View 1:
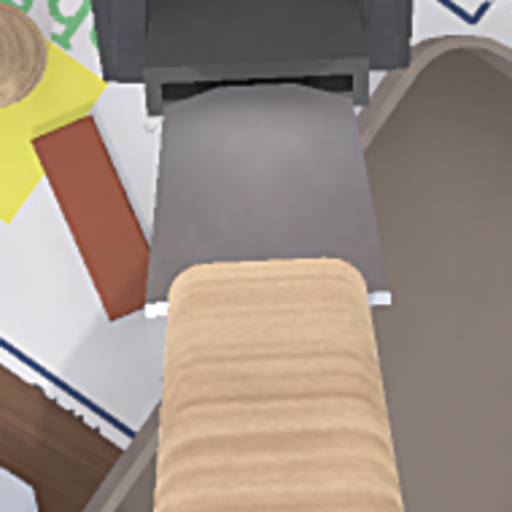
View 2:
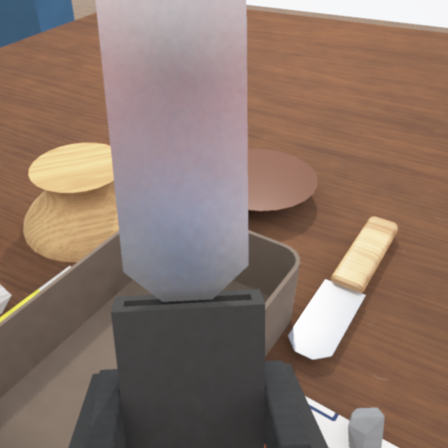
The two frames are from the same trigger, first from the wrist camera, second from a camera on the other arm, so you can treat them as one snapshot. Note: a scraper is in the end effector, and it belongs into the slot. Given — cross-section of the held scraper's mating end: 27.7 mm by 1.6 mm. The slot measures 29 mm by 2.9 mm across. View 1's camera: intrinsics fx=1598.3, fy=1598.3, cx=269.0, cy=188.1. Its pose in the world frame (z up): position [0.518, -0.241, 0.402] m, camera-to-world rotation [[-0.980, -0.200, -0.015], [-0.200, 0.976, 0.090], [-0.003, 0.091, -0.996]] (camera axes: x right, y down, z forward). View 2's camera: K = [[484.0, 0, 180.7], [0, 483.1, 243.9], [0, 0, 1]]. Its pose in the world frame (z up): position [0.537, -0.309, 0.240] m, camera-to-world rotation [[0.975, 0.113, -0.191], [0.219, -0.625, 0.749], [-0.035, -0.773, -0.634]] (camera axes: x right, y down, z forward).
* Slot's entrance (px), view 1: [257, 87]
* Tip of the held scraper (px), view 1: [257, 87]
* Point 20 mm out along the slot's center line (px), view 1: [259, 139]
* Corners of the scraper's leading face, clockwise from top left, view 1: [219, 87], [294, 83], [294, 88], [219, 92]
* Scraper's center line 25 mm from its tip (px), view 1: [260, 154]
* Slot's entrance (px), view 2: [187, 300]
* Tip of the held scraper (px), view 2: [187, 299]
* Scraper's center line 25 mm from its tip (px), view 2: [181, 192]
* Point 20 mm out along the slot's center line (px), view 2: [182, 216]
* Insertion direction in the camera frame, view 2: [0.05, 0.94, 0.34]
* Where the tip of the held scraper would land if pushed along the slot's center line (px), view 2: [187, 300]
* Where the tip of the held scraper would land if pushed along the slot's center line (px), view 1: [257, 87]
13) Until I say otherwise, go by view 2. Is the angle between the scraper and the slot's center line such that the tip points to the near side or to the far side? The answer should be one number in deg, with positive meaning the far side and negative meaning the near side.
0.0
